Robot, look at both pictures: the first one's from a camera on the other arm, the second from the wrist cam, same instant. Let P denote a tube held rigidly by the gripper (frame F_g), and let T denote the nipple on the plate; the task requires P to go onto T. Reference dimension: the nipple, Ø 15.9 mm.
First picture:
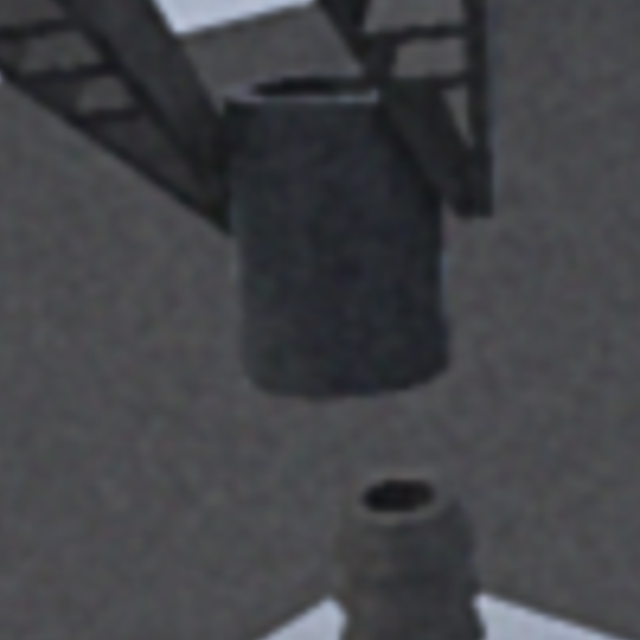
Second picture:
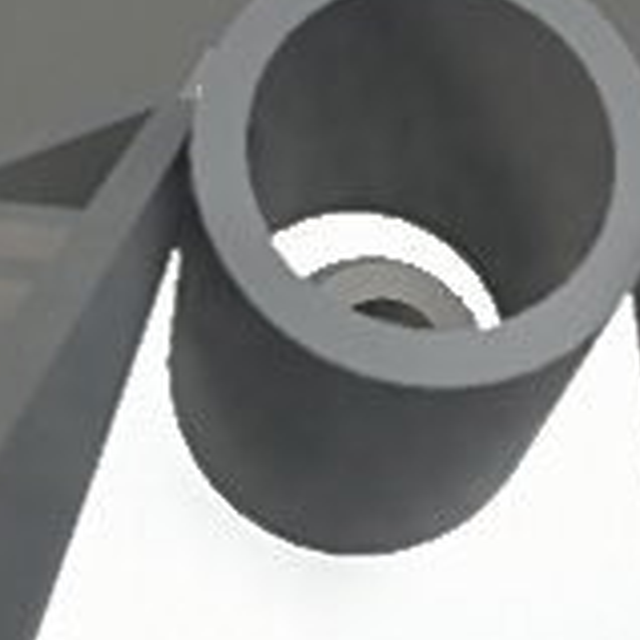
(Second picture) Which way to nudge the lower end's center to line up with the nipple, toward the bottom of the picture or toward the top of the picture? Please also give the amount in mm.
up, 2.7 mm
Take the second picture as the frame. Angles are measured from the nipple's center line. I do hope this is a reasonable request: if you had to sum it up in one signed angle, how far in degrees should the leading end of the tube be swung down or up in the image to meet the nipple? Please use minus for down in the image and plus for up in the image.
+7.1°
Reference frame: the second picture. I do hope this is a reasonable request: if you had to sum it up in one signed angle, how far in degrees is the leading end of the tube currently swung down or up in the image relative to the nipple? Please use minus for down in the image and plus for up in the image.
-7.1°
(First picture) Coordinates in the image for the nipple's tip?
(399, 495)
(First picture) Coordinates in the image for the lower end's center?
(347, 368)
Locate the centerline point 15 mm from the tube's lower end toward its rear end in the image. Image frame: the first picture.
(338, 222)
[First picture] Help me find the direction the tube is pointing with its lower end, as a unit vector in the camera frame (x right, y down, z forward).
[0.04, 0.94, 0.33]
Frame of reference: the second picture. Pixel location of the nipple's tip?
(383, 363)
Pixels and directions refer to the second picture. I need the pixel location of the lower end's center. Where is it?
(358, 357)
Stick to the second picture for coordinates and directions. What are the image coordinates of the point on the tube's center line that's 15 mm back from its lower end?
(393, 258)
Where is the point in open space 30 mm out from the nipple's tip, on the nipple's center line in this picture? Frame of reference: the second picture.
(459, 245)
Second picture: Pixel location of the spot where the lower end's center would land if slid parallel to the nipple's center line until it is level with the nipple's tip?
(329, 407)
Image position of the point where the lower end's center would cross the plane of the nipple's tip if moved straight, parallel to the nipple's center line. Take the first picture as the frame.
(361, 506)
